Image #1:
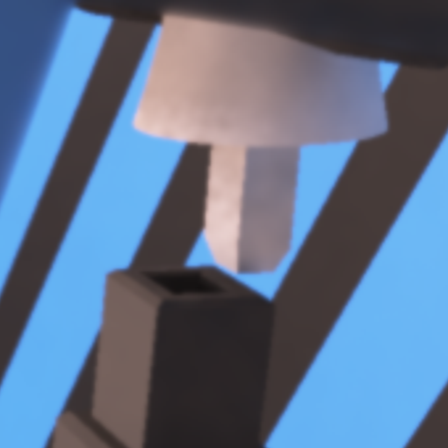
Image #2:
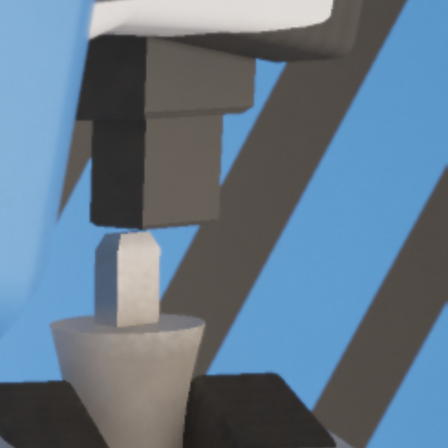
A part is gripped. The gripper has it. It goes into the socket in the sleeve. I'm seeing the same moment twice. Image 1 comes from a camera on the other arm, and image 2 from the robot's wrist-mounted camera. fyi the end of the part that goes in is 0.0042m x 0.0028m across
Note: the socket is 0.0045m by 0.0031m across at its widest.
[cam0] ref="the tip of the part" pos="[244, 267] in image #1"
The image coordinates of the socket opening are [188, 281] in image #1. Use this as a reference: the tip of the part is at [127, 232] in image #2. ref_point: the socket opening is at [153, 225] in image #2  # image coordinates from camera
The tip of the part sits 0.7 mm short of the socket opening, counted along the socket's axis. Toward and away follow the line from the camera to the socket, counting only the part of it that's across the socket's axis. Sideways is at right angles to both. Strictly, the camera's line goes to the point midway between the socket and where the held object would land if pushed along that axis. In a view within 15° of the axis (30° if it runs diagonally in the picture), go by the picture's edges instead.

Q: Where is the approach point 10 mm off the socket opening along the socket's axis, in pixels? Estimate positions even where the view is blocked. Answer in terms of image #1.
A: [209, 91]
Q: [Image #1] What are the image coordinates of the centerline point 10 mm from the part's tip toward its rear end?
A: [262, 75]
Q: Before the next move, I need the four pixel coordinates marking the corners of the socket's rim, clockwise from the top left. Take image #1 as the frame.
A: [144, 272], [201, 270], [235, 291], [175, 293]
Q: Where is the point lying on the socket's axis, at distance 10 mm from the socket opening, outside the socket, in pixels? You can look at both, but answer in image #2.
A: [148, 348]
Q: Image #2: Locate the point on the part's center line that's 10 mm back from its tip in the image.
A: [125, 352]
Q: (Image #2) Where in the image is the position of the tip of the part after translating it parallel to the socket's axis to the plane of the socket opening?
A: [127, 223]
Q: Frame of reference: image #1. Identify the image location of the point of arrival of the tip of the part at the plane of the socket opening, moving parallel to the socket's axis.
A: [242, 280]
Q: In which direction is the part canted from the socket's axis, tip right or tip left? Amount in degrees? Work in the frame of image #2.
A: 1° left
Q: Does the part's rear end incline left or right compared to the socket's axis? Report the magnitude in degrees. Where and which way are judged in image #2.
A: 1° right
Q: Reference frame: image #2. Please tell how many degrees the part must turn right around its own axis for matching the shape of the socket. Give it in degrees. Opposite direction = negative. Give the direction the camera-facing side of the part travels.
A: 0
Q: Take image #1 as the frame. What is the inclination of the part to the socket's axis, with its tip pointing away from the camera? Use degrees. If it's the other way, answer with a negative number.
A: 0
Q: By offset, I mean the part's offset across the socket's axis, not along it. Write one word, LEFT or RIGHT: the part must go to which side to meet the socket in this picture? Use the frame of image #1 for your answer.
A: LEFT
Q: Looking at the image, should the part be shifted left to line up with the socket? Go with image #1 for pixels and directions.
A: Yes
